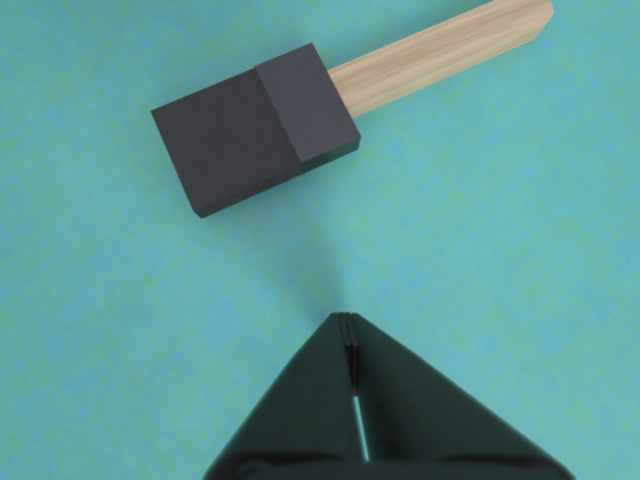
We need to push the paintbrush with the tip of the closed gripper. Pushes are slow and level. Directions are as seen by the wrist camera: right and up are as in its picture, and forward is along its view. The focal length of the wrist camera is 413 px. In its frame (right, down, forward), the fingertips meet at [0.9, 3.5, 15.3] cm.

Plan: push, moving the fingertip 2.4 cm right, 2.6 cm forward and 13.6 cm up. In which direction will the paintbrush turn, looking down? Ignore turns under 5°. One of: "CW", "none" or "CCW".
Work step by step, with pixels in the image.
The push goes from [343, 333] to [396, 8].
In the image, it goes mostly up.
The center of mass is at [330, 98].
The push's line passes right of the center of mass.
Pushing up, right of the center of mass, turns it counterclockwise.
Answer: CCW
